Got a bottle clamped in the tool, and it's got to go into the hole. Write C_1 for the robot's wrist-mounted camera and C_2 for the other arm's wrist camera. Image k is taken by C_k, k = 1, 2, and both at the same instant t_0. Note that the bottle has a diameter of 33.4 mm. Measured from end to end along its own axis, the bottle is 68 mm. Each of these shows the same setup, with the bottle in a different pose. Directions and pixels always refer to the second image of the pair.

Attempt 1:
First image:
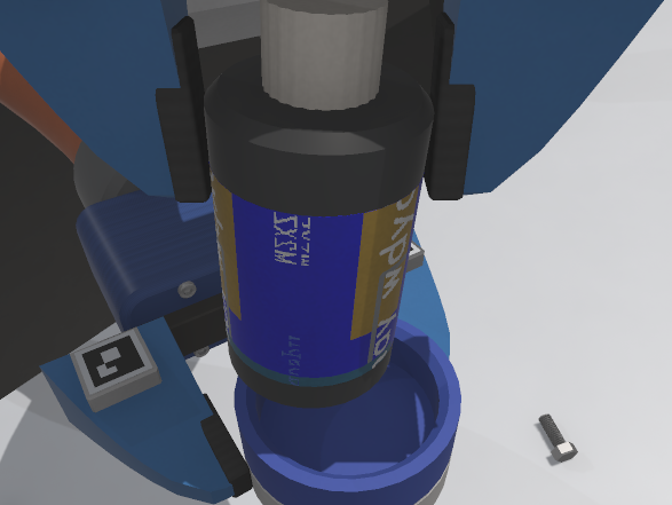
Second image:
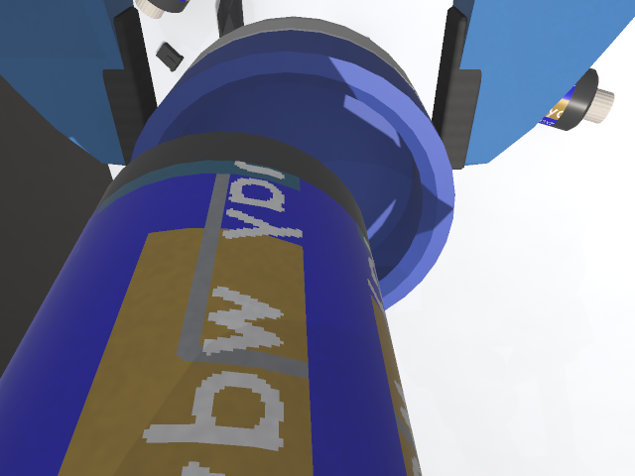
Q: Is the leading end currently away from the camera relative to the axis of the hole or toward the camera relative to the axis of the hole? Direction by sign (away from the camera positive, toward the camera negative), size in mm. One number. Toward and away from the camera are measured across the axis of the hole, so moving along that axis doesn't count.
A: -3
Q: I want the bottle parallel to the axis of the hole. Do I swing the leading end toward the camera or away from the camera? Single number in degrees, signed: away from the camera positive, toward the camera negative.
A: +2.0
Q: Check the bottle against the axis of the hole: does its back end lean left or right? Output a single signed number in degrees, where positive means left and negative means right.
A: -3.4

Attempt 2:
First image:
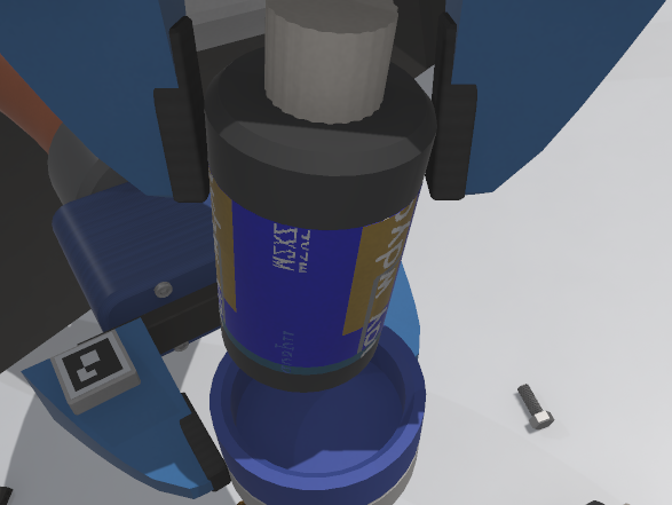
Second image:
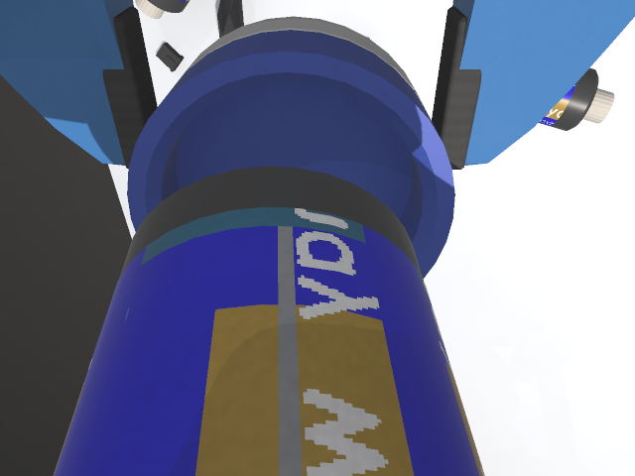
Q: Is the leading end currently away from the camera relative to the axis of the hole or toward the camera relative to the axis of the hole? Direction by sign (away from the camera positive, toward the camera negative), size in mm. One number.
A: -3
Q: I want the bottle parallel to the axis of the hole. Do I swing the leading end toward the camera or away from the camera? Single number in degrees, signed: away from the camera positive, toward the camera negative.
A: +6.5
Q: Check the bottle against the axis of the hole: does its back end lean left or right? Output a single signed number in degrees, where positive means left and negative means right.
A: -4.4

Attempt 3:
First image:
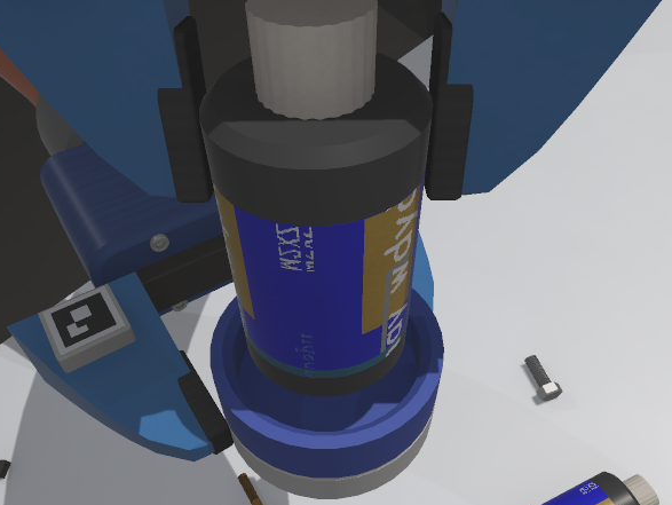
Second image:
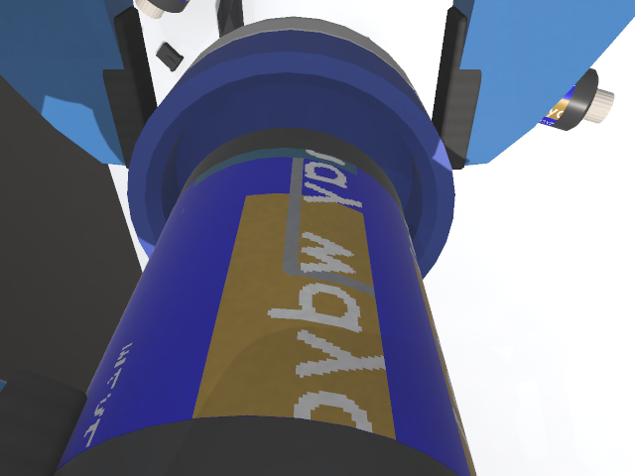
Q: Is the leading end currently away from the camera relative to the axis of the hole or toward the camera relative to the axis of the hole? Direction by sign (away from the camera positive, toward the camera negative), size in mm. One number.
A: 0
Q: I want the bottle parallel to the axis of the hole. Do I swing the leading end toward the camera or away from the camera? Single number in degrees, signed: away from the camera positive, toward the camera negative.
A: 0.0
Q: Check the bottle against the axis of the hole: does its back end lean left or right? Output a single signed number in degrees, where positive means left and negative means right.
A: 0.0

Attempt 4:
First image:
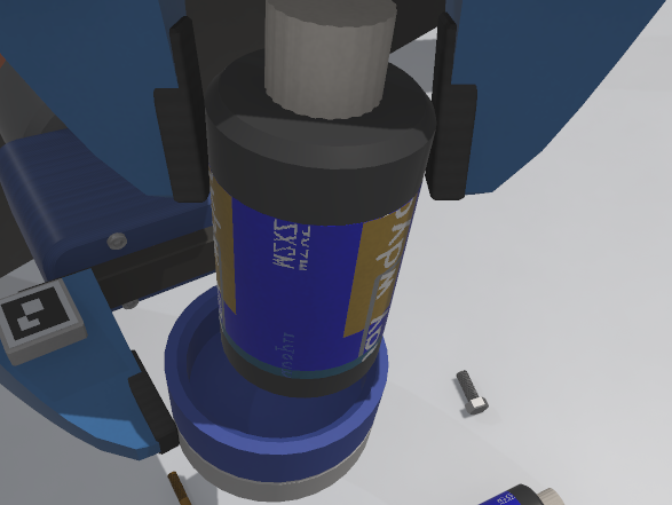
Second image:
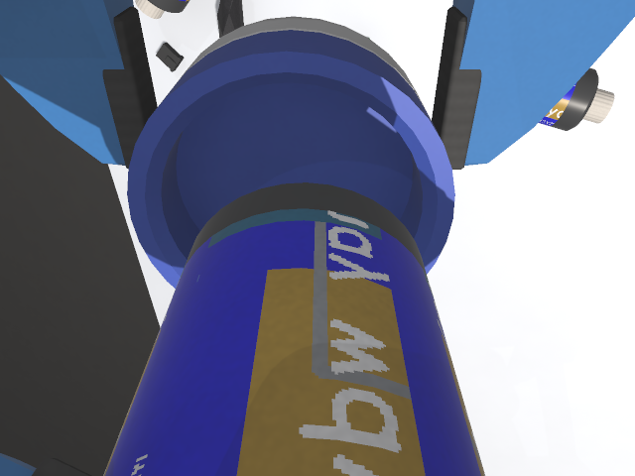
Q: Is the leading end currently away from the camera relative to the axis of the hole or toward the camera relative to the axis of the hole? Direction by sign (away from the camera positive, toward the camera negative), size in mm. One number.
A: +4
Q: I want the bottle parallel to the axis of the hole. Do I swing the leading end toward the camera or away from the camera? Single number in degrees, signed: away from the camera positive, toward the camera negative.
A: -0.7
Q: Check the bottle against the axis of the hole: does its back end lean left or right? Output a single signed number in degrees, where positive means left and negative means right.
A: +0.4

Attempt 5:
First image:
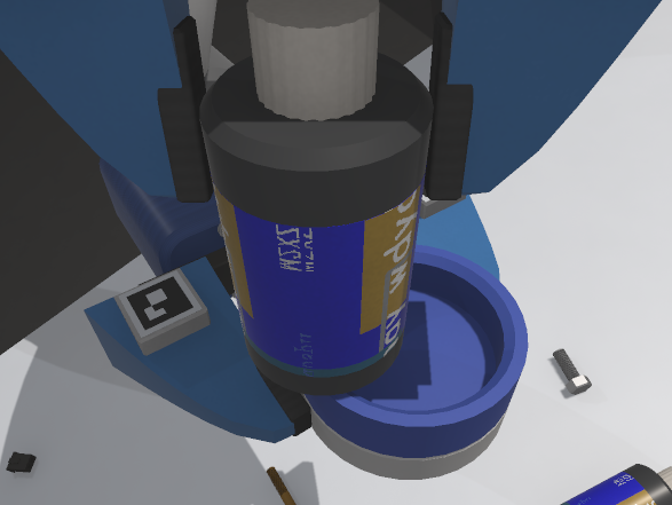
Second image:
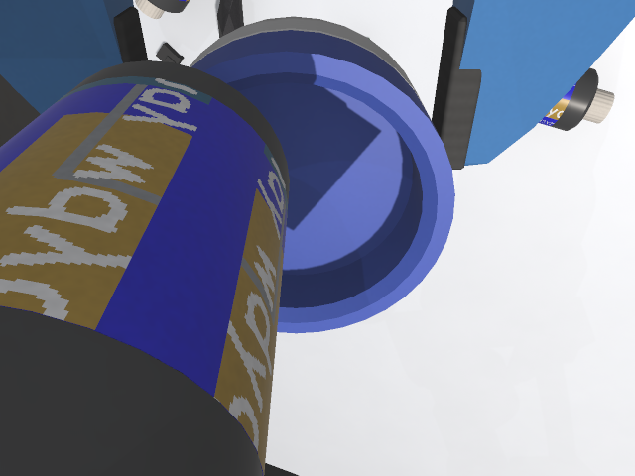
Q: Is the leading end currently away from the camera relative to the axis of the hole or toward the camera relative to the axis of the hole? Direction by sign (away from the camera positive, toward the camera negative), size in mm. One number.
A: -2
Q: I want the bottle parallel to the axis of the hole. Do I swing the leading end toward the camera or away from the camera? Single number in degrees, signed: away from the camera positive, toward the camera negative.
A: +0.7
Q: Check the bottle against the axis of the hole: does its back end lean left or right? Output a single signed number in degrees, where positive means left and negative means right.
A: -0.4
